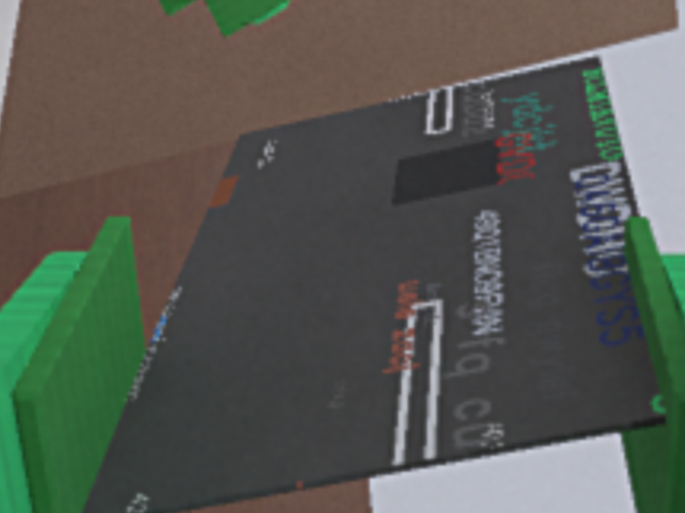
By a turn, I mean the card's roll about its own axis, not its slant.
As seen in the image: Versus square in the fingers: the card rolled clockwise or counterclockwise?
counterclockwise

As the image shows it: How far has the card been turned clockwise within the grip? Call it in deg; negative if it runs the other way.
-14

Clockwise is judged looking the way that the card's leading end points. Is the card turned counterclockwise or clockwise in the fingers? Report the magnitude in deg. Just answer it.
counterclockwise, 14°

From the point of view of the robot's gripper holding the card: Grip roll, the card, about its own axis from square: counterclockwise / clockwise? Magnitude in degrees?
counterclockwise, 14°
